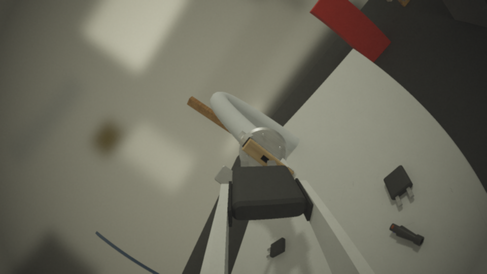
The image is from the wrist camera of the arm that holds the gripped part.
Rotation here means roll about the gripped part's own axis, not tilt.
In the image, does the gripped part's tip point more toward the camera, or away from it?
Away
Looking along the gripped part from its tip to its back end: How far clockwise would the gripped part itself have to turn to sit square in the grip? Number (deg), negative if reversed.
0
